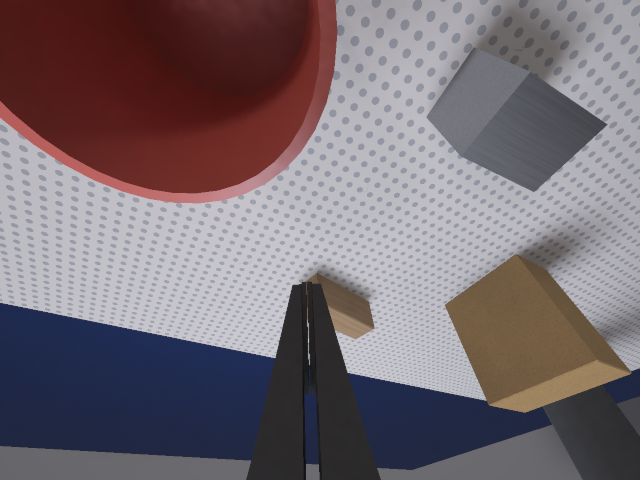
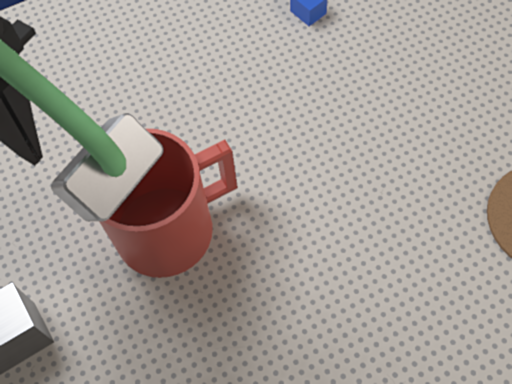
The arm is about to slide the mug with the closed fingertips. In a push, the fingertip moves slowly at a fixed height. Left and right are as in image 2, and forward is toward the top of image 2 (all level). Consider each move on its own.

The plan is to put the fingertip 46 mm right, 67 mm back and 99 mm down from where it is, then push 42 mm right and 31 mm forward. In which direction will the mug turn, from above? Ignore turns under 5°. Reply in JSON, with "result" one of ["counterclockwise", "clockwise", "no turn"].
{"result": "counterclockwise"}

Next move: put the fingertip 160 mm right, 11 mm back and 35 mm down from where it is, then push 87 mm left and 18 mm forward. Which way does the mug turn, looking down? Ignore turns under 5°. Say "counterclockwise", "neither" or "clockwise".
counterclockwise

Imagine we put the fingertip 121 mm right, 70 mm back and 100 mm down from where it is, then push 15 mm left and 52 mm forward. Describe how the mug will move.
It slides, and turns counterclockwise by about 20° (seen from above).

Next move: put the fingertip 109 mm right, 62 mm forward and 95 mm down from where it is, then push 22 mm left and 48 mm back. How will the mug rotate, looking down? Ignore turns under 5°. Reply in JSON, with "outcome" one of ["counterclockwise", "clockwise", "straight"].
{"outcome": "straight"}

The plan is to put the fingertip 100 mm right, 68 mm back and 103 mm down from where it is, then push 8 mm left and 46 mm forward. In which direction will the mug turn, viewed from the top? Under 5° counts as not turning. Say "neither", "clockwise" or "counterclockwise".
counterclockwise
